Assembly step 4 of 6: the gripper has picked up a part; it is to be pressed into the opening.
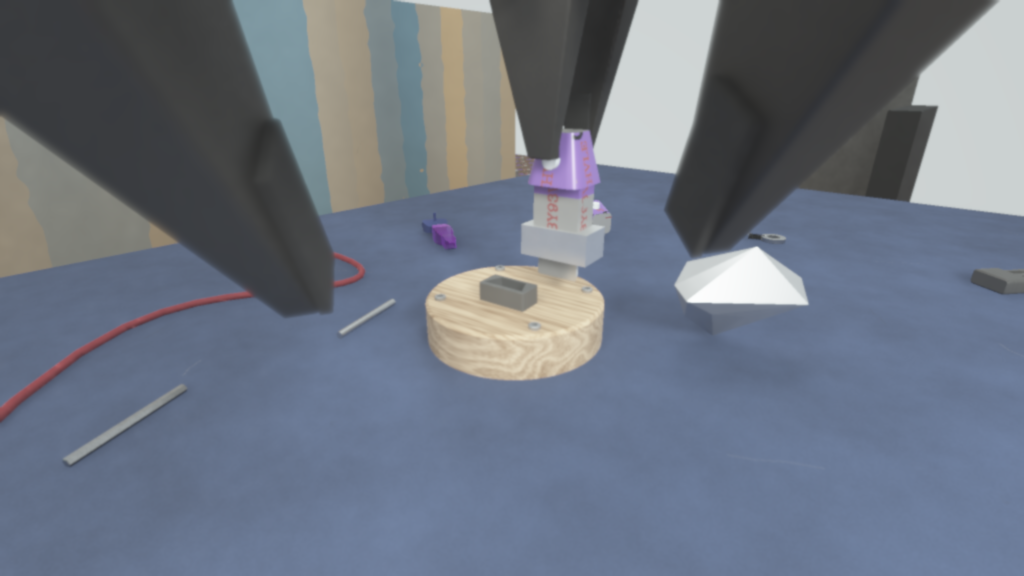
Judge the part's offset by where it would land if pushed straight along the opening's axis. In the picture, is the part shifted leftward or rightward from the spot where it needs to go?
It's shifted rightward.
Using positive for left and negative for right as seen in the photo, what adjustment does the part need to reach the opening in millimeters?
+27.5 mm
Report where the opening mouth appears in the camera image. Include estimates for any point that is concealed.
[508, 283]
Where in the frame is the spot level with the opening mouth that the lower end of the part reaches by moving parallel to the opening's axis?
[560, 275]
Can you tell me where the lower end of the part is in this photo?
[560, 274]
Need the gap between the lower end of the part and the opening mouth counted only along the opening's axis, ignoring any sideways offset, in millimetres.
0.1
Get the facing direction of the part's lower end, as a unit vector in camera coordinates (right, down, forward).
[0.00, 0.93, 0.38]
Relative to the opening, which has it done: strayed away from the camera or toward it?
away
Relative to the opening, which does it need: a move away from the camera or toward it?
toward
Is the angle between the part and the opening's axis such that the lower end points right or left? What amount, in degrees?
0.0°
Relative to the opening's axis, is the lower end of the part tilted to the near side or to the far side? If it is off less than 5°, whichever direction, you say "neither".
neither
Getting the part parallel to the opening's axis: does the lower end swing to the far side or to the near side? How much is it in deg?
0.0°
